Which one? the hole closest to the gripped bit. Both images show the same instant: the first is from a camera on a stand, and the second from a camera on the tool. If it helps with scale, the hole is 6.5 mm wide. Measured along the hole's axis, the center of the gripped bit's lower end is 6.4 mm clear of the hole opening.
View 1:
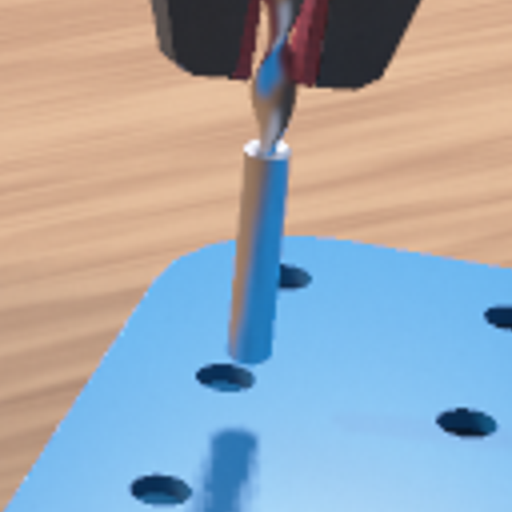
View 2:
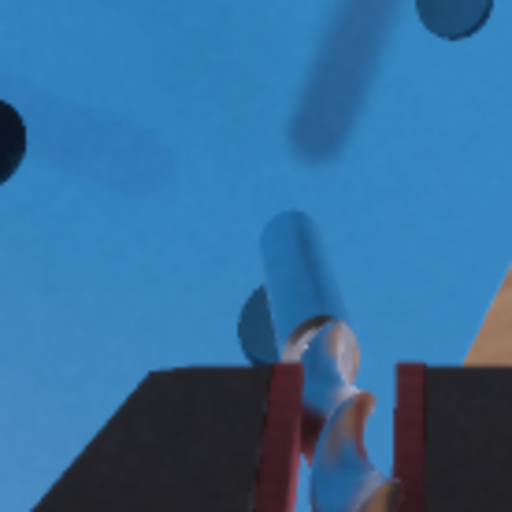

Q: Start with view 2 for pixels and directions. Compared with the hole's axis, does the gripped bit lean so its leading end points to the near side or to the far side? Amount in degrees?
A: 0°
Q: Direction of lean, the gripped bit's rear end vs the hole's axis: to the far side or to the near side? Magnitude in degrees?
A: 0°
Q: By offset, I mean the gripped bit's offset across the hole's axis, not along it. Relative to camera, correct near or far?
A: Far
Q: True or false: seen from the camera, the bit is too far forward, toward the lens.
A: True
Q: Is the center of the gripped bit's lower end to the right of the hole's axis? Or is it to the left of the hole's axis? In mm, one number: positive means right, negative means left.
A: +2.1
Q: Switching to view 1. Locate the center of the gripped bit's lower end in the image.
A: (248, 356)
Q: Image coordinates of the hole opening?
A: (225, 377)
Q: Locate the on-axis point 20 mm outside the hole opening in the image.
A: (240, 213)
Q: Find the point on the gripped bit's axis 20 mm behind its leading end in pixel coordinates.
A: (264, 187)
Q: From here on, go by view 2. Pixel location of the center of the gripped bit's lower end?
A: (290, 244)
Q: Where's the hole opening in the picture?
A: (280, 326)
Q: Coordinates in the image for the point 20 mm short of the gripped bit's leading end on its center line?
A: (314, 336)
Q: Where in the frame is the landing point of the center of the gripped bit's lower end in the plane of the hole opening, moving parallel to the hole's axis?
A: (284, 220)
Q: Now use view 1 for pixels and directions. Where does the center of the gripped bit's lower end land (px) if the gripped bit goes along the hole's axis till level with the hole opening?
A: (243, 409)
